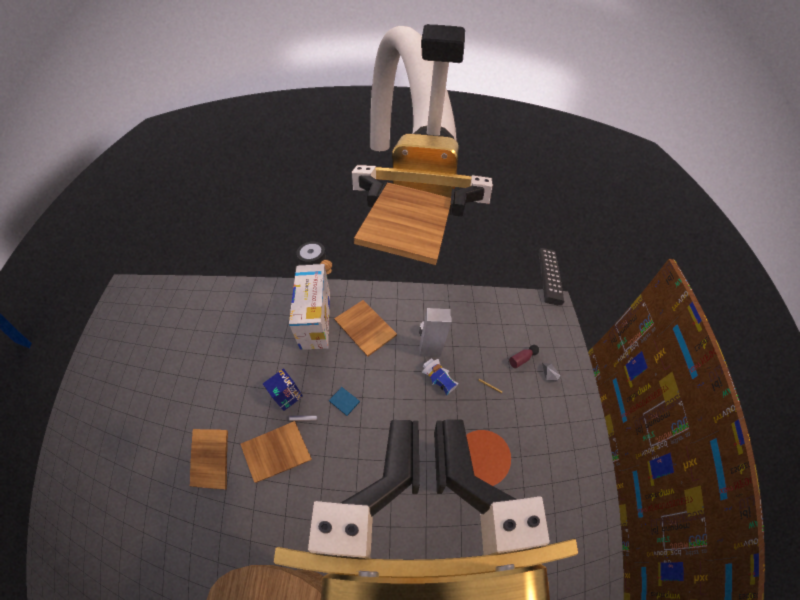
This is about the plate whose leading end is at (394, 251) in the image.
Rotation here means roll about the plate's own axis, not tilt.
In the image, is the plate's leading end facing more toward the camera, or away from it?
Toward
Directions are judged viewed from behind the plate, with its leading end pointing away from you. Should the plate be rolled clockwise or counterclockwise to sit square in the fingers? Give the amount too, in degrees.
Clockwise, 7 deg
